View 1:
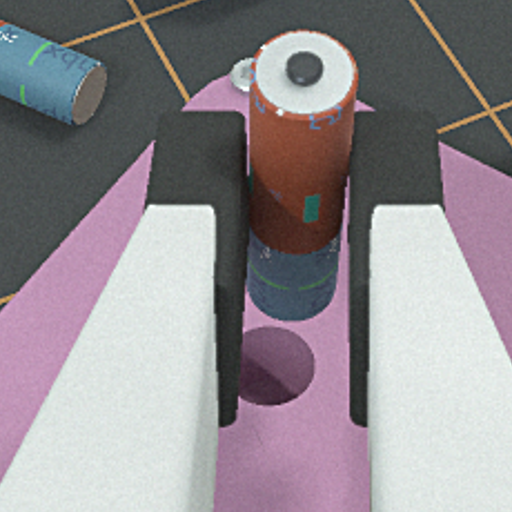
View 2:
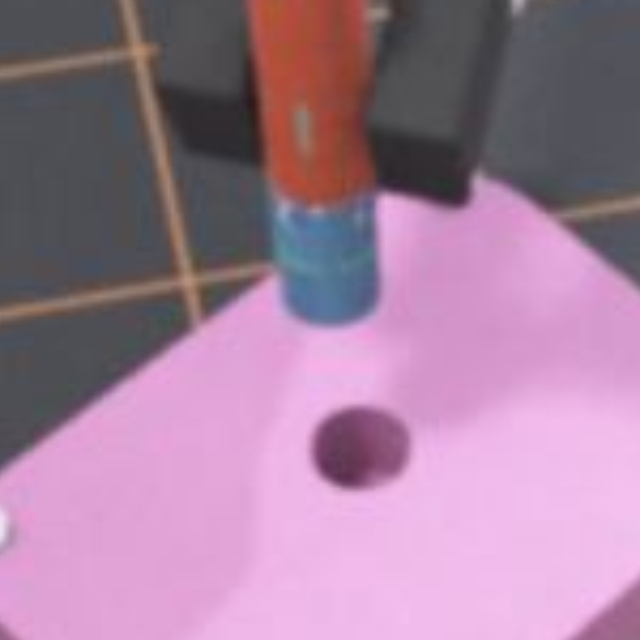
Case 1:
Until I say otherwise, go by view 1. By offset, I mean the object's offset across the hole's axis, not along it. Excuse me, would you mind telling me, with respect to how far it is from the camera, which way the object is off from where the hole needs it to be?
Too near the camera
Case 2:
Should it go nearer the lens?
No
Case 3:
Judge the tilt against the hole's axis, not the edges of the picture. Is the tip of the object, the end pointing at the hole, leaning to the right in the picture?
No
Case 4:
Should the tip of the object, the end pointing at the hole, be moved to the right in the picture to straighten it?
Yes
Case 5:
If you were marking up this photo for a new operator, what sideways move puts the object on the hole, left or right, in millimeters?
Left, 3 mm
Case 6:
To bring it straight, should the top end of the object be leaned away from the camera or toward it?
Lean it 6 degrees away from the camera.
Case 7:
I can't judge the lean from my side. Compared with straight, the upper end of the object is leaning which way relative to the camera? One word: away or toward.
toward
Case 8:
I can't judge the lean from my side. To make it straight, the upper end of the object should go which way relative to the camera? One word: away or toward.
away
